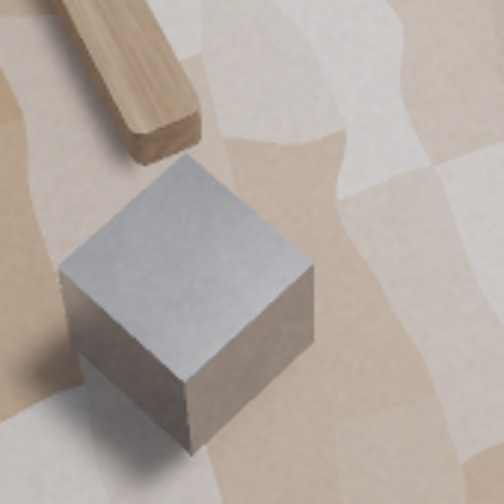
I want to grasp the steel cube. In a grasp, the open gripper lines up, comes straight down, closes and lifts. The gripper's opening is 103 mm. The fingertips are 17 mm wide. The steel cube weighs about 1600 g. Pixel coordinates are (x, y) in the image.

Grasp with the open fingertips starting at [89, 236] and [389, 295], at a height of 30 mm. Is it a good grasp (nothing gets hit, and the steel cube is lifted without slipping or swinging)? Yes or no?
No
